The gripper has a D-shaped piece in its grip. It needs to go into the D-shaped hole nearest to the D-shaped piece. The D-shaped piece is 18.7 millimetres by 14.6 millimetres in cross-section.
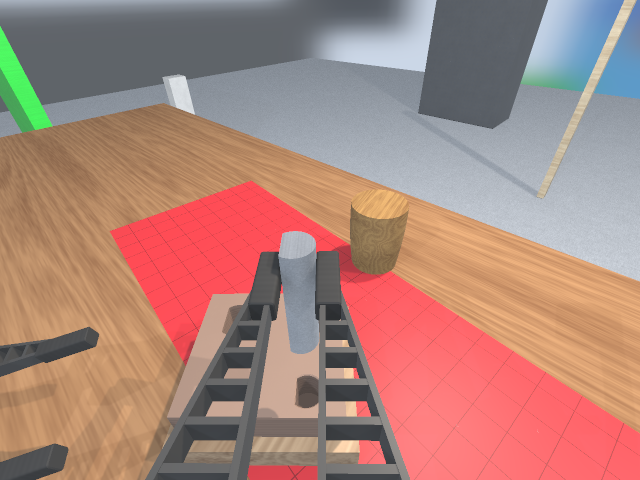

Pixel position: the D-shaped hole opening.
(306, 390)
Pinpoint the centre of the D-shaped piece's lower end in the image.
(301, 338)
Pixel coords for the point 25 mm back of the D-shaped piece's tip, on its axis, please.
(298, 307)
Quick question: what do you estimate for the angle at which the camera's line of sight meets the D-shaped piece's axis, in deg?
36
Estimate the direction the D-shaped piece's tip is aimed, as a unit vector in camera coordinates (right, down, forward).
[0.02, 0.80, 0.60]
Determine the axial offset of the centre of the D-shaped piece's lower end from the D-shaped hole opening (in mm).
52.7
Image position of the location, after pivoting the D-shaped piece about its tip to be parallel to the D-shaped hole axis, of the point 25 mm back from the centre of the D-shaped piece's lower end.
(299, 307)
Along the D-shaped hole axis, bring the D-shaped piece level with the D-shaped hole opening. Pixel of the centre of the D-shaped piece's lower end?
(306, 388)
